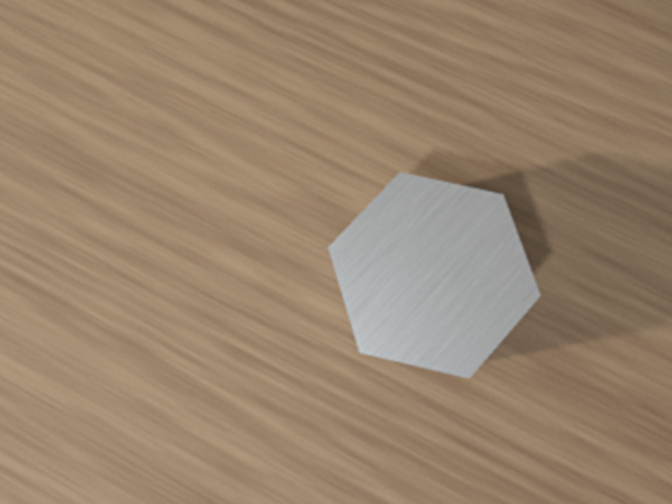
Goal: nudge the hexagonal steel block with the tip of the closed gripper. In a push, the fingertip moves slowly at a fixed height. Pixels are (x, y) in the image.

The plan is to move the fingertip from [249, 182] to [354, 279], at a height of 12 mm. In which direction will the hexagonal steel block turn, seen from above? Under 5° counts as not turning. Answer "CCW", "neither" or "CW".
CCW
